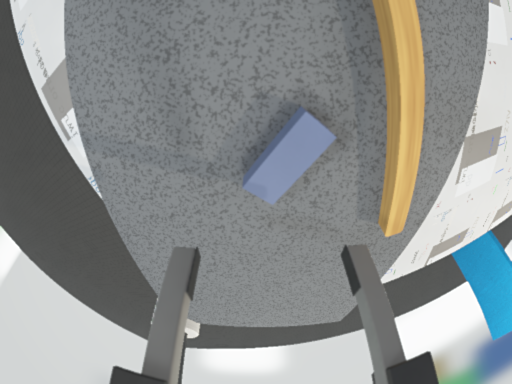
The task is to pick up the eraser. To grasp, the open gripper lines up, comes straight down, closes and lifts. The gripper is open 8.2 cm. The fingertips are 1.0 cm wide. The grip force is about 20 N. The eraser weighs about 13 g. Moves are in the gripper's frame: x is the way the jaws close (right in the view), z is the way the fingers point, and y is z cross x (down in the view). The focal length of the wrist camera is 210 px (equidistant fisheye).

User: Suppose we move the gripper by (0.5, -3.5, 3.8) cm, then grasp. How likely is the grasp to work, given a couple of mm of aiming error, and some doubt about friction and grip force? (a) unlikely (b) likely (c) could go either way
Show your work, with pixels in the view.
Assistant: Open fingertips: (211, 162) and (344, 164)
Their height above the table: 0.6 cm
Way in: clear.
The fingers overlap it by 0.7 cm from their tips.
Width at the pads: 3.4 cm
Once gripped, the pads press on it about 5° from head-on.
Weight: about 13 g
Center of mass: (286, 158), 0.4 cm horizontally from the middle of where it's gripped
The pads can hold that.
Answer: b

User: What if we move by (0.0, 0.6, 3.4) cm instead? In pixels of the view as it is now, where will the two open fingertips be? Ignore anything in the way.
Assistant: (210, 217) and (326, 217)

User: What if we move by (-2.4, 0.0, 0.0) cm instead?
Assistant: (160, 249) and (302, 252)

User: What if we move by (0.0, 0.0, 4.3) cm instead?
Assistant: (211, 203) and (325, 202)
